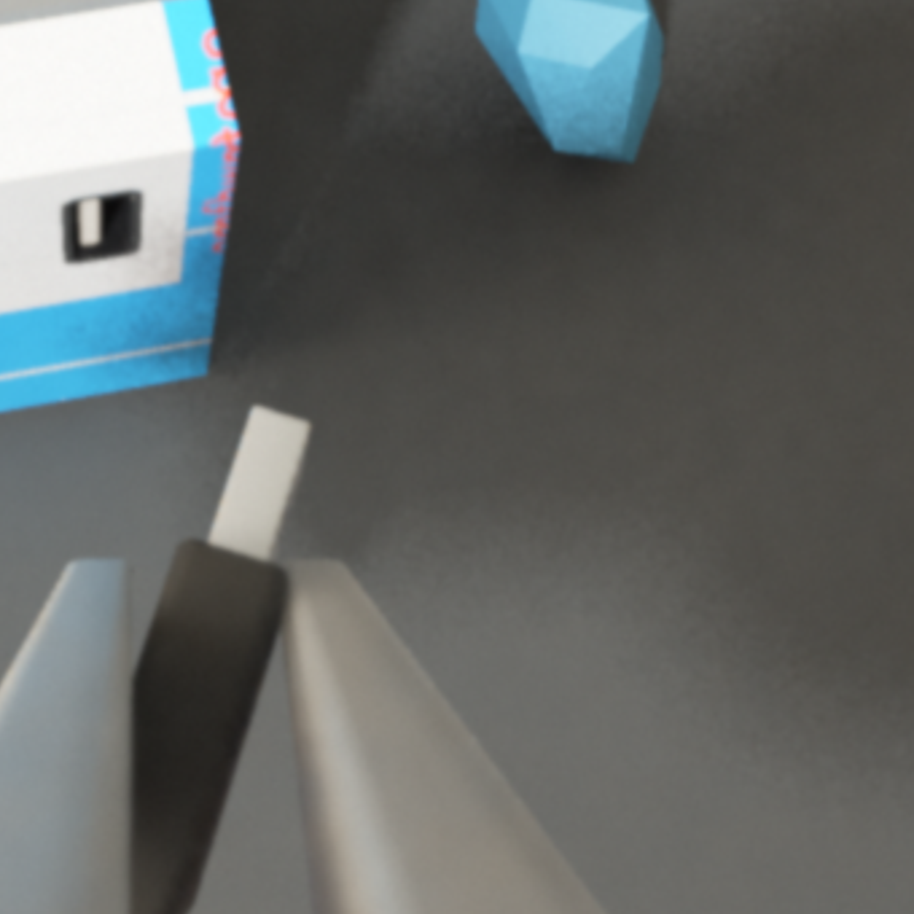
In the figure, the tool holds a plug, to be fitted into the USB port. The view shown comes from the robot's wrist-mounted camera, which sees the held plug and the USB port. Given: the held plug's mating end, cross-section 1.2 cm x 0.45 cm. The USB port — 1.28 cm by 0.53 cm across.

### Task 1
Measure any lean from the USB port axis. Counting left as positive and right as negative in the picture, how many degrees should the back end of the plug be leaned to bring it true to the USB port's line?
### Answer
-29°

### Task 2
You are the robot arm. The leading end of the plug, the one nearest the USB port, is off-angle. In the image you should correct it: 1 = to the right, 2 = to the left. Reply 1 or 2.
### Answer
2

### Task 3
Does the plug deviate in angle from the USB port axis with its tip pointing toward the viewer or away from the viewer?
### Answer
Away

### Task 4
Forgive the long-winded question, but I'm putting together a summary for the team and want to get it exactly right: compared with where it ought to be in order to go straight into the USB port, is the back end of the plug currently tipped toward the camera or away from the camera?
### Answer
Toward

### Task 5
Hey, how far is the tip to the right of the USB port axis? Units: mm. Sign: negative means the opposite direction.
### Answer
10

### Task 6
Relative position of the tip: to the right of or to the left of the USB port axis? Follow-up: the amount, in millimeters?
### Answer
Right, 10 mm

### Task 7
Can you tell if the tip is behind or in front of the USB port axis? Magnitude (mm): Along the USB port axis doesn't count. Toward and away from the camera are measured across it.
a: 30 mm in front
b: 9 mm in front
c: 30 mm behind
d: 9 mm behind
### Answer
b

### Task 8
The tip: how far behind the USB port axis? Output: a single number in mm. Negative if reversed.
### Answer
-9
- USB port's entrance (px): [102, 228]
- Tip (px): [278, 441]
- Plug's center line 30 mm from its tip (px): [156, 818]
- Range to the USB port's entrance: 17.5 cm
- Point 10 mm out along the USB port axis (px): [124, 337]
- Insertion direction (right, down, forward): [-0.19, -0.92, 0.35]
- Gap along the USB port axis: 24 mm
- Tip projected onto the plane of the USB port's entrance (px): [214, 160]
